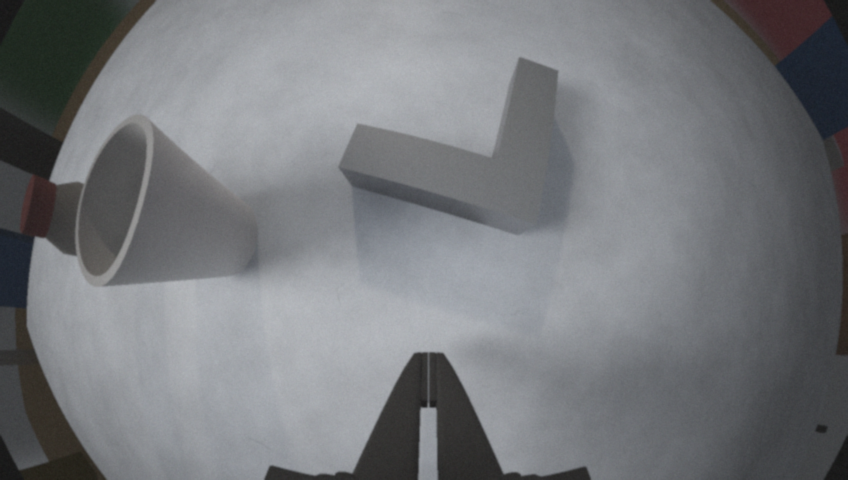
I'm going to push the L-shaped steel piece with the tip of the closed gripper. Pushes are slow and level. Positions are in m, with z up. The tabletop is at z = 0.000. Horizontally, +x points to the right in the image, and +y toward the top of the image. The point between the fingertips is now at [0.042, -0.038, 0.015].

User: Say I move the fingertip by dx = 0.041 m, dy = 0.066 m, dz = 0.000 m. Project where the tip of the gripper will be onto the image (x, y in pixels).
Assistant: [523, 196]

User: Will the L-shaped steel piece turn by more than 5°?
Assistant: Yes
